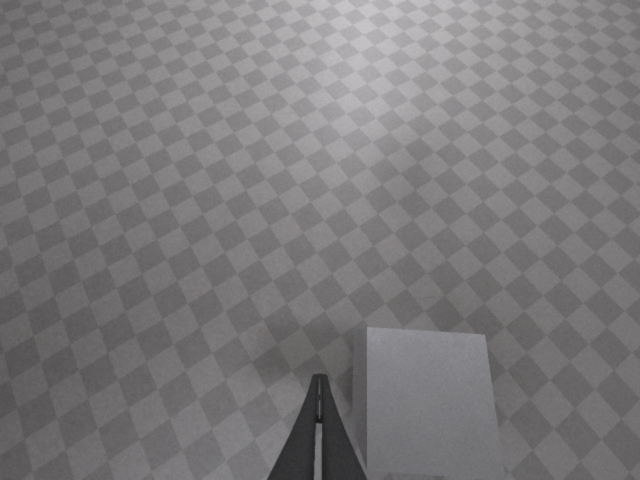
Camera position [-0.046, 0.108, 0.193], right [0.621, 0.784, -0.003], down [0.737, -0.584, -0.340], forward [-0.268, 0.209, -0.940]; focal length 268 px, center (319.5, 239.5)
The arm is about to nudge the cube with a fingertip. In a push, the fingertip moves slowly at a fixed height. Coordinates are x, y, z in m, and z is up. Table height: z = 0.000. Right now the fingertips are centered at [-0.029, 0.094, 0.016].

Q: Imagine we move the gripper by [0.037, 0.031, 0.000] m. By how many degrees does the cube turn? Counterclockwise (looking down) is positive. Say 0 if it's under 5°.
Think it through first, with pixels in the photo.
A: The push goes from [319, 377] to [401, 395].
In the photo, it goes mostly right.
The center of mass is at [410, 386]. Projected to the push's height, it's at [403, 382].
The push's line passes below the center of mass.
Pushing right, below the center of mass, turns it counterclockwise.
Answer: 42

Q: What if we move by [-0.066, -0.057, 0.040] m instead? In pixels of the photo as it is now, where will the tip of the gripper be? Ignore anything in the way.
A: [139, 349]

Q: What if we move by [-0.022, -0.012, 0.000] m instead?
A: [282, 358]
